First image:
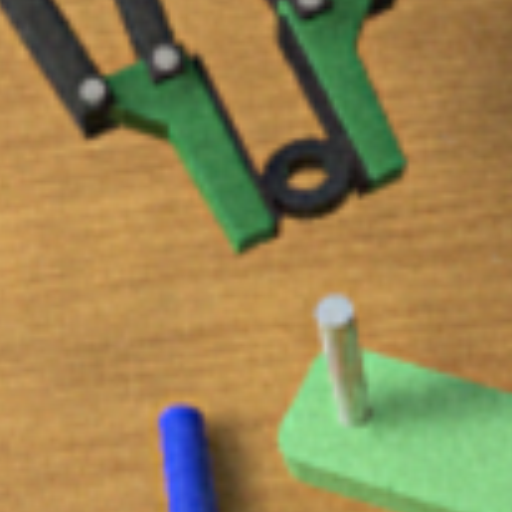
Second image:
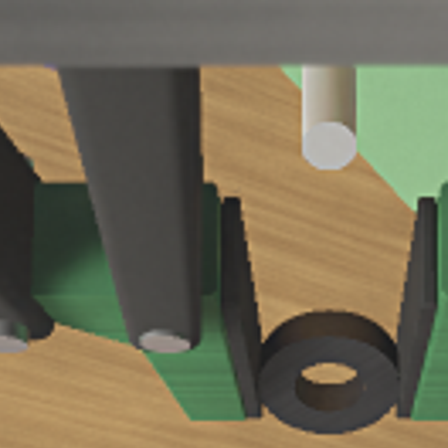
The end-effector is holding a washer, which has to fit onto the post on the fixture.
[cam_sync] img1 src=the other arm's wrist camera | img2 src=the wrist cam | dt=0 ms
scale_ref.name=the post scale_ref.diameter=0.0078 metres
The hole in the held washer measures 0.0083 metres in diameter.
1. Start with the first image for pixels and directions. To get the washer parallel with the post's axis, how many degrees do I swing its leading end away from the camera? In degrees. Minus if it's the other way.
0
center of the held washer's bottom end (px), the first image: [309, 186]
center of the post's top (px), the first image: [334, 310]
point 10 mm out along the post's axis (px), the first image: [328, 282]
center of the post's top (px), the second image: [329, 146]
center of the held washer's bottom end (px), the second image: [329, 360]
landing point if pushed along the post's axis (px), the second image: [329, 147]
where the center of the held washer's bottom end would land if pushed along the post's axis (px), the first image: [334, 311]
